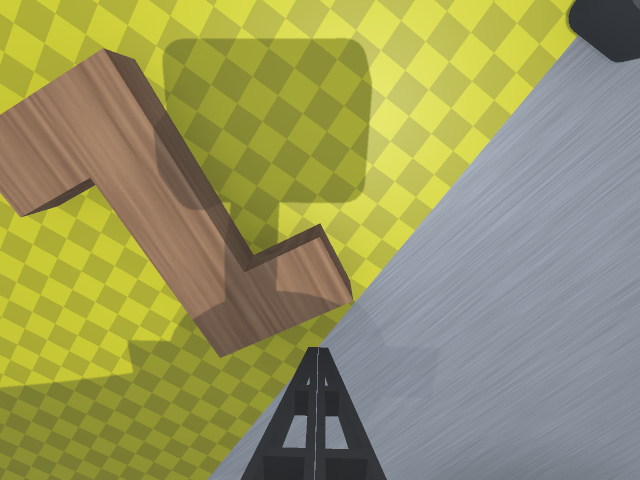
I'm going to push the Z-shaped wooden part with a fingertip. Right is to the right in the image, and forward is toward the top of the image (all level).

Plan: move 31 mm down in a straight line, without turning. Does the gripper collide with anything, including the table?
Yes
